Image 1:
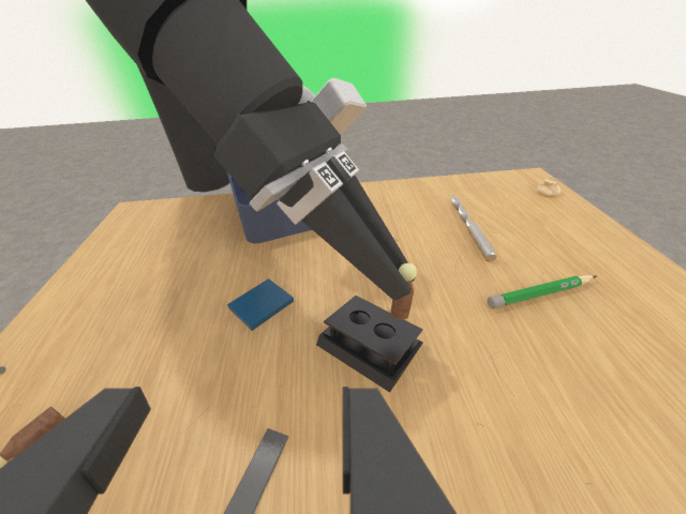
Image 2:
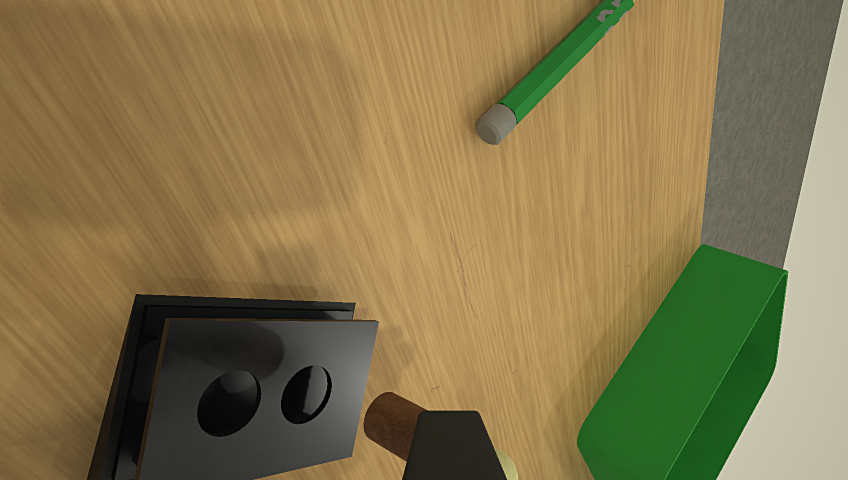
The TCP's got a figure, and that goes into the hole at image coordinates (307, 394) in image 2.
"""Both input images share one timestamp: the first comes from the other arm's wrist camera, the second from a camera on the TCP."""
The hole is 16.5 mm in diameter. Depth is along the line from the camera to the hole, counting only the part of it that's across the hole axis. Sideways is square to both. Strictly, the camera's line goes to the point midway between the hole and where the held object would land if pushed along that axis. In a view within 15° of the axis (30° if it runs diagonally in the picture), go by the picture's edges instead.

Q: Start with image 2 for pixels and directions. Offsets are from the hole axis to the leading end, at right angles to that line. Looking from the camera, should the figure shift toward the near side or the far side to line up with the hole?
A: Near side
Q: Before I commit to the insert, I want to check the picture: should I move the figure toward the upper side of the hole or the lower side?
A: Move it toward the lower side in the picture.
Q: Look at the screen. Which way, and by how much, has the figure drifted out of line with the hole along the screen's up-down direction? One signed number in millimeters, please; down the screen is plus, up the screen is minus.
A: -4.9 mm
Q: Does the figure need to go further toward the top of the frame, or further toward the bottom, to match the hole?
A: Further toward the bottom
